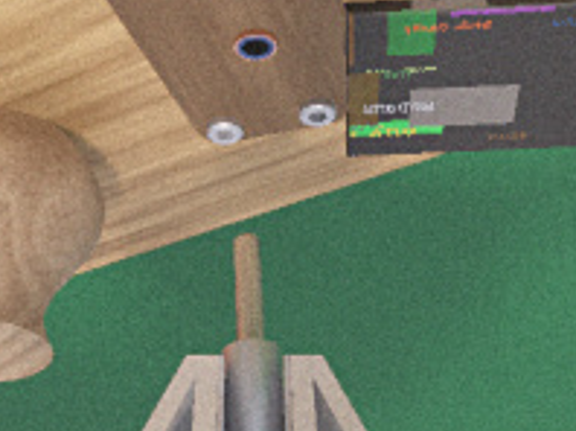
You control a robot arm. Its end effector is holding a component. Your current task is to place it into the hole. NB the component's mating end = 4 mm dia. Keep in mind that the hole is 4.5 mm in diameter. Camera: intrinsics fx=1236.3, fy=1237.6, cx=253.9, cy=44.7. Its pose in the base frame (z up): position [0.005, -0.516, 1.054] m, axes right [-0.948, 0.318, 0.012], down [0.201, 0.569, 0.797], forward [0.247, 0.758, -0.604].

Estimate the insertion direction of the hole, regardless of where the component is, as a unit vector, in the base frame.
[0.00, 0.00, -1.00]
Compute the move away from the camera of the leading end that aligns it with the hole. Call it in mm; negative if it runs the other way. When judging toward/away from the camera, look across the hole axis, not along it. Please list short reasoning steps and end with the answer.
Leading end at (246, 237), hole at (255, 47)
Gap along the axis ≈ 32.0 mm
Pushed straight in, it lands at (245, 67)
Its miss has a component of 19.2 px away from the camera
Scale that way ≈ 3.6 px/mm
Offset = 19.2 / 3.6 = 5.3 mm
Answer: -5.3
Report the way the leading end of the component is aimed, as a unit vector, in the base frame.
[0.02, -0.03, -1.00]
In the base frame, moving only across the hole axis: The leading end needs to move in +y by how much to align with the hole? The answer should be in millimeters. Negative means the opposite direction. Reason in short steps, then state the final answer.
Move right ≈ 1.8 mm, along [-0.95, 0.31, 0.00]
Move away from the camera ≈ -5.3 mm, along [0.31, 0.95, 0.00]
y: 1.8 × 0.31 + -5.3 × 0.95 = -4.5 mm
Answer: -4.5
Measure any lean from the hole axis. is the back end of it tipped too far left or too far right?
right
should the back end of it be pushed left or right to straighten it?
left
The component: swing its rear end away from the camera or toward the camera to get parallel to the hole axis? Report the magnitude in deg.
1° toward
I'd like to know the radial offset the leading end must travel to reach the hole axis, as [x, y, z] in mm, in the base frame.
[-3.3, -4.5, 0.0]
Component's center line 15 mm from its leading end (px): (250, 331)
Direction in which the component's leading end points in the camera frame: [-0.04, -0.81, 0.59]
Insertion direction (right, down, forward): [-0.01, -0.80, 0.60]
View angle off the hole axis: 53°
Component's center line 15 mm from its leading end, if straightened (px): (247, 330)
